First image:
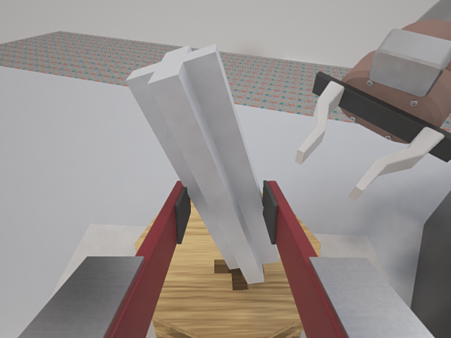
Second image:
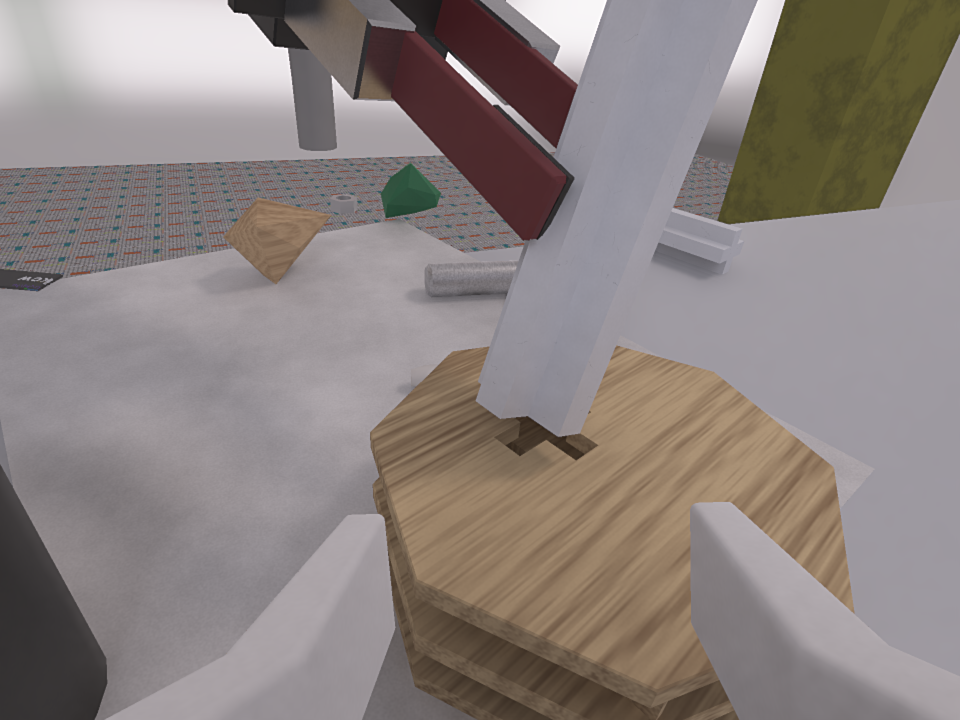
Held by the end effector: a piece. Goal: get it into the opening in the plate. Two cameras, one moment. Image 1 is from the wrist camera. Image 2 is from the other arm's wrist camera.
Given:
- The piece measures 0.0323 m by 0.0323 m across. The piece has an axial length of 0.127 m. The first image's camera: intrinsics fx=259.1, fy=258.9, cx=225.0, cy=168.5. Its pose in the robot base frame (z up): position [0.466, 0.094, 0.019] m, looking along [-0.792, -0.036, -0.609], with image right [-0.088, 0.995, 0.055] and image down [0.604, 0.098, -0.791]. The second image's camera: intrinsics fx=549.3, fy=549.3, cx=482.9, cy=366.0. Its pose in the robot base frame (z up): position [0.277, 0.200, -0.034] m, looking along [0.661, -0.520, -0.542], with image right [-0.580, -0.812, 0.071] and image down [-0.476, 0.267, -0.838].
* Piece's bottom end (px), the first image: (253, 258)
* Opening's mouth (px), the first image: (238, 266)
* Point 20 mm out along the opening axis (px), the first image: (241, 247)
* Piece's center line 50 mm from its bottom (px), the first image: (232, 207)
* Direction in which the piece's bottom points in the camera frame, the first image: [0.29, 0.74, 0.61]
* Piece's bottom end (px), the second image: (526, 406)
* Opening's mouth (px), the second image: (544, 424)
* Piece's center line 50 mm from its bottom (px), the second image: (590, 234)
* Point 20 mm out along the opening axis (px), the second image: (553, 368)
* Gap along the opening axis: 1.01 cm
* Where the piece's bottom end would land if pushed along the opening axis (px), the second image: (522, 434)
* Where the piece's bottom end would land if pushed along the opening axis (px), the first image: (251, 267)

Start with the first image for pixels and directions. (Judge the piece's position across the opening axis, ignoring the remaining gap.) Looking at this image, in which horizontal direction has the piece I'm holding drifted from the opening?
To the right.

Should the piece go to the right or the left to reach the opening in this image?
The left

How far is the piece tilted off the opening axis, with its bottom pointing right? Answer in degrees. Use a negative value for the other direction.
19

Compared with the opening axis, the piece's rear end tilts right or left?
Left

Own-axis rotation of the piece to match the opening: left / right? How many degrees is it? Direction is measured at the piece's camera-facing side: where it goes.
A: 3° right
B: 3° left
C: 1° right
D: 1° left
A

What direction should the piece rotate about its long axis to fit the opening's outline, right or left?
Right

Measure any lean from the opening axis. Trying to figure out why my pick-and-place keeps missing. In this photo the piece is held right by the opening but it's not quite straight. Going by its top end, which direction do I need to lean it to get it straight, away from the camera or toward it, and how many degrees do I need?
Away from the camera, 6°

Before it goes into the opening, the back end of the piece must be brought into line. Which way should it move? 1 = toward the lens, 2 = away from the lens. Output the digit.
2

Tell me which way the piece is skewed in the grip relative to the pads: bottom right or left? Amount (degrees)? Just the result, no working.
Right, 17°

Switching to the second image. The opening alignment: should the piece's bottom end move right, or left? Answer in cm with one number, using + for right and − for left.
0.60
